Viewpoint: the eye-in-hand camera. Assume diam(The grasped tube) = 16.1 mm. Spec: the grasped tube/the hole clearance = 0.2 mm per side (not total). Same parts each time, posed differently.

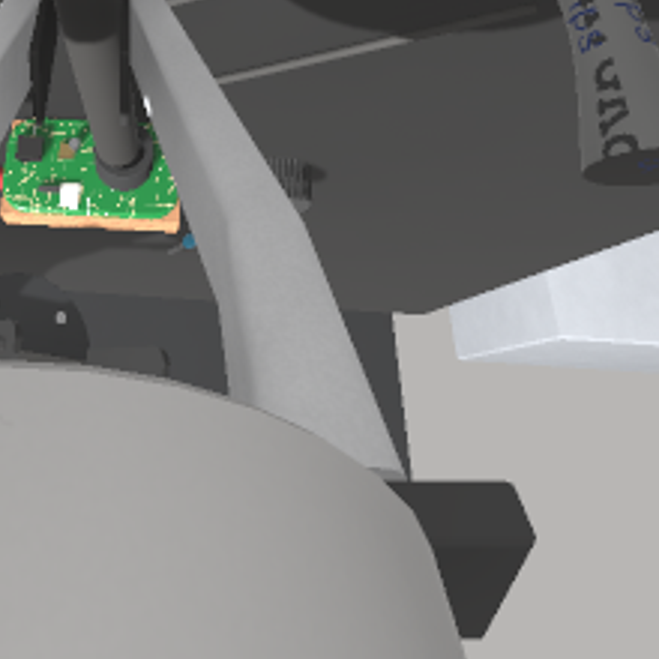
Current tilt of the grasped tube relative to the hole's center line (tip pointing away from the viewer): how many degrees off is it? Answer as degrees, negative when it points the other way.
1
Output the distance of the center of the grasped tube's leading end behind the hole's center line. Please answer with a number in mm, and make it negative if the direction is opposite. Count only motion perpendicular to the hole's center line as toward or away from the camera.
0
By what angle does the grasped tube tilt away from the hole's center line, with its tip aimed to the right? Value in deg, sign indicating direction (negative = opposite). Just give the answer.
3
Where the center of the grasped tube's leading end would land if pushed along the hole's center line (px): (117, 148)
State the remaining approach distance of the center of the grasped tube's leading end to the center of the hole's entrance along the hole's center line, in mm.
Unclear from this far: probably 0 to 6 mm. A closer look would help.

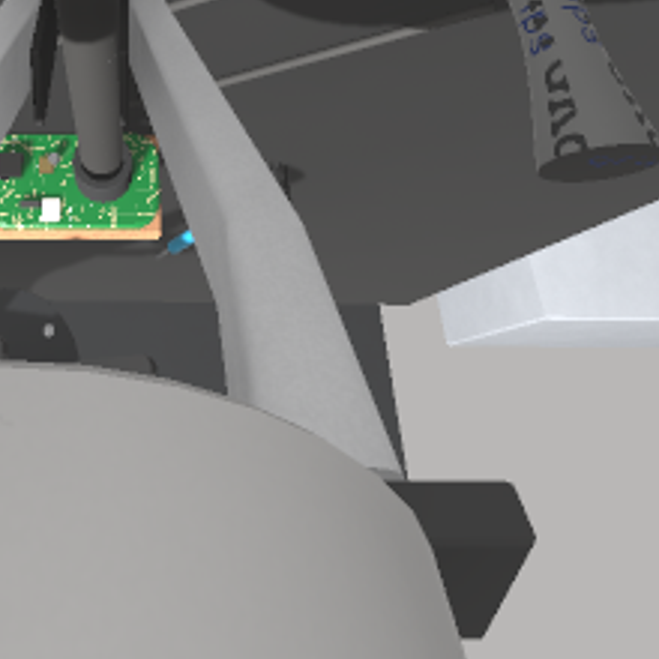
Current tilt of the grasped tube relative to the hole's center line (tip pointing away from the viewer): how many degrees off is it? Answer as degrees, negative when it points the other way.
0
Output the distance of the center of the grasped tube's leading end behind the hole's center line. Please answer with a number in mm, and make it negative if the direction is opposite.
0
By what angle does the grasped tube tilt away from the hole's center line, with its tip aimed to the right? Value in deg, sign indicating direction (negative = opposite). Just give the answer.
0
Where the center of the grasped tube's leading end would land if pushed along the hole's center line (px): (102, 160)
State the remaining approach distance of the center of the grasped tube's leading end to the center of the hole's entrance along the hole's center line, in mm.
Unclear from this far: probably 0 to 11 mm. A closer look would help.

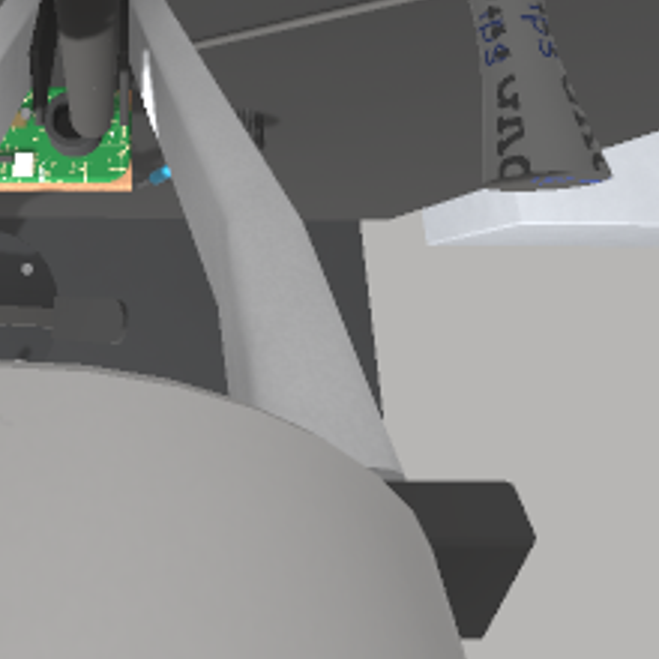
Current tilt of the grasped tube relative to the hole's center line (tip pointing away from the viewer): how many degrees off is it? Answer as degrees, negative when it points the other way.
1
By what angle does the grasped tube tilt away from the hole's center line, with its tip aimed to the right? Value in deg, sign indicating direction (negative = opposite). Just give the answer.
-2
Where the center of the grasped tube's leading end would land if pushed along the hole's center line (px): (92, 118)
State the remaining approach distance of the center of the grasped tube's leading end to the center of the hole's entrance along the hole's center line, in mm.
Unclear from this far: probably 0 to 5 mm. A closer look would help.

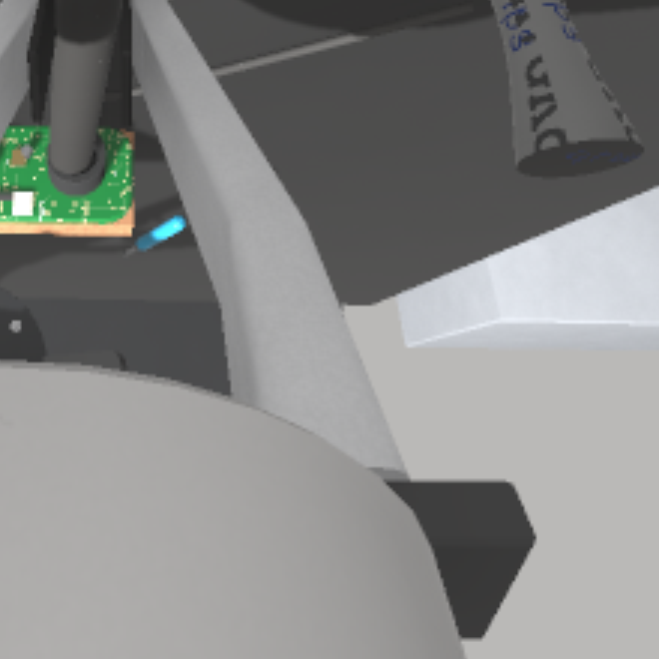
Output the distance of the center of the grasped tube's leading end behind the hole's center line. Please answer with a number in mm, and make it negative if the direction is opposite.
-1
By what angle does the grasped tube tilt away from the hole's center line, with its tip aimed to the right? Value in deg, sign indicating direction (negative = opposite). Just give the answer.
-3
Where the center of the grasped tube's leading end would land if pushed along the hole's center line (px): (70, 156)
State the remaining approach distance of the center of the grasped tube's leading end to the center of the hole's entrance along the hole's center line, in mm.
Unclear from this far: probably 0 to 8 mm. A closer look would help.

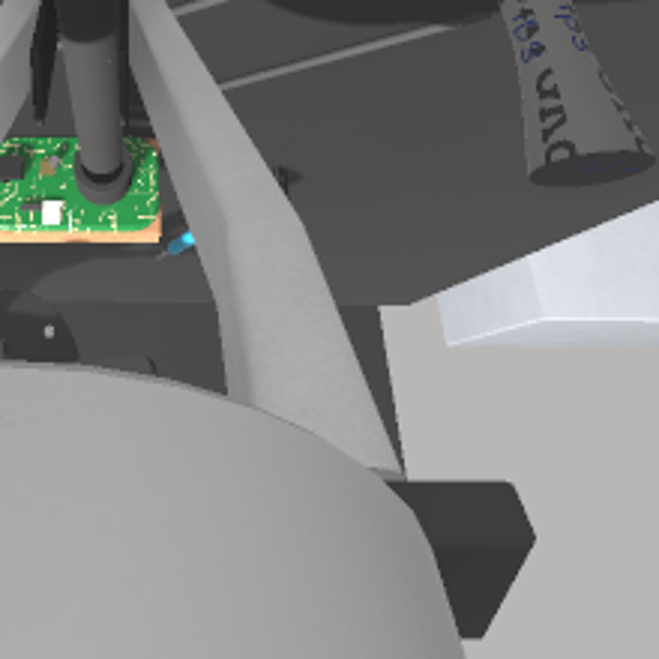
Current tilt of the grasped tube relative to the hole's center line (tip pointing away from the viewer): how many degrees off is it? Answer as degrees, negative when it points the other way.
0
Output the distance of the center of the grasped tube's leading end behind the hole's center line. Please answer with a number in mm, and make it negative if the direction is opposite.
0
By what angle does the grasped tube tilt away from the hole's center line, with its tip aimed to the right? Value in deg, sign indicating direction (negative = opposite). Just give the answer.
0
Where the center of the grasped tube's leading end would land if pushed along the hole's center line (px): (102, 163)
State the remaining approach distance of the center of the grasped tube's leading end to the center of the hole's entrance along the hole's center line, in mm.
Unclear from this far: probably 0 to 15 mm. A closer look would help.

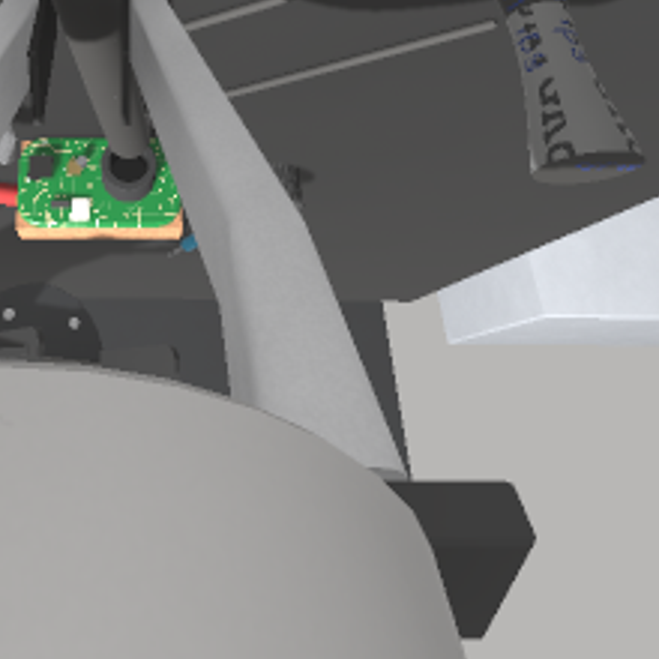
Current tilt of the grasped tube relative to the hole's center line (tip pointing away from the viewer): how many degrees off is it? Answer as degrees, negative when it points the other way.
3
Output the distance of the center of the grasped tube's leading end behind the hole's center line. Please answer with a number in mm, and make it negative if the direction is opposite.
0
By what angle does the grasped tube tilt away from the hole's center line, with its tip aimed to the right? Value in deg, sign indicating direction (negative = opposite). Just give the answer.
5
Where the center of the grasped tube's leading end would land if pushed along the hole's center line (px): (128, 162)
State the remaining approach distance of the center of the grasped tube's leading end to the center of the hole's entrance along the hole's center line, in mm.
Unclear from this far: probably 0 to 32 mm. A closer look would help.

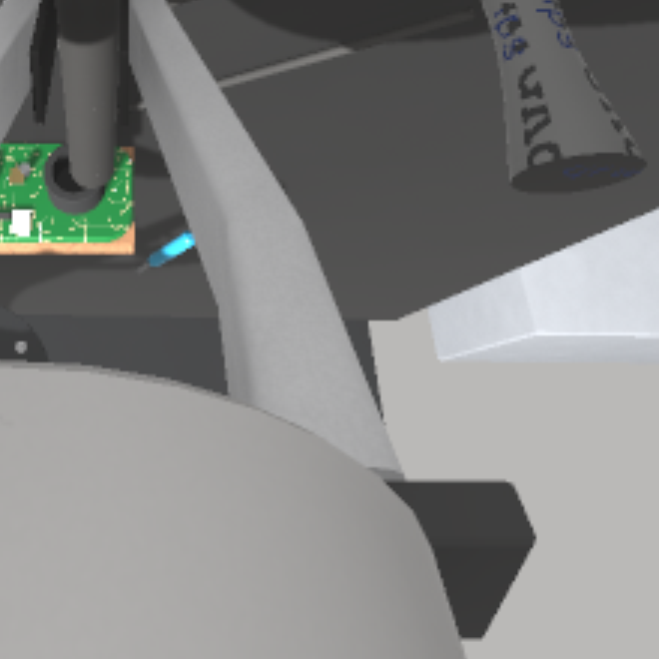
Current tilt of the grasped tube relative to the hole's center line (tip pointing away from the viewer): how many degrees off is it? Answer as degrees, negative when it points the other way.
-2
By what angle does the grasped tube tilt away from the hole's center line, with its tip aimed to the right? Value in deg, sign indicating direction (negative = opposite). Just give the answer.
-2
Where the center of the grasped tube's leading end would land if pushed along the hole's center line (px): (92, 169)
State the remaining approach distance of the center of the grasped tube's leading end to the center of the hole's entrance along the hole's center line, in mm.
Unclear from this far: probably 0 to 6 mm. A closer look would help.

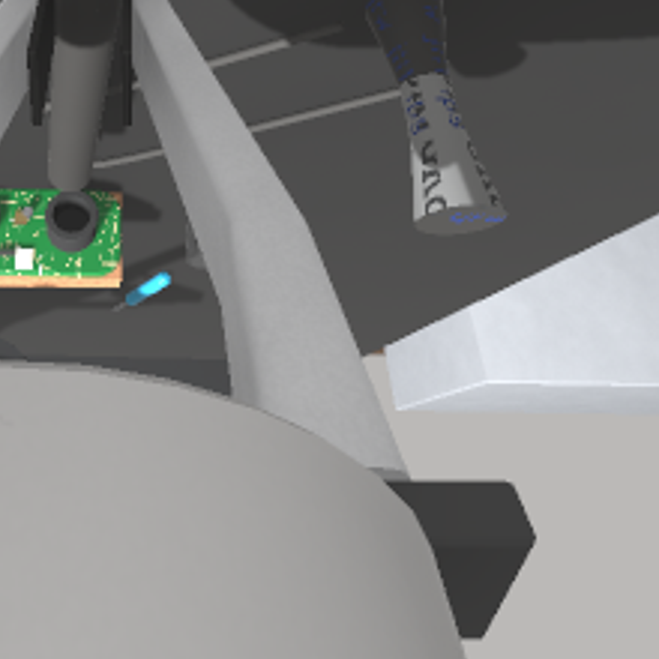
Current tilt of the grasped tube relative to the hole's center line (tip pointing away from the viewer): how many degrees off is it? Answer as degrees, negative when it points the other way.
0
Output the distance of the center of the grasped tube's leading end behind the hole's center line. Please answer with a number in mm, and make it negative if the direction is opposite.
-4
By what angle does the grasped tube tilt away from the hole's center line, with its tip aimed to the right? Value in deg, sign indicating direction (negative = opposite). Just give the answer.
-3
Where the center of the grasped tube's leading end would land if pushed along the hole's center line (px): (70, 223)
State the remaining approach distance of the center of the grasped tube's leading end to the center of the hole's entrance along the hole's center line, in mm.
Unclear from this far: probably 26 to 60 mm. A closer look would help.
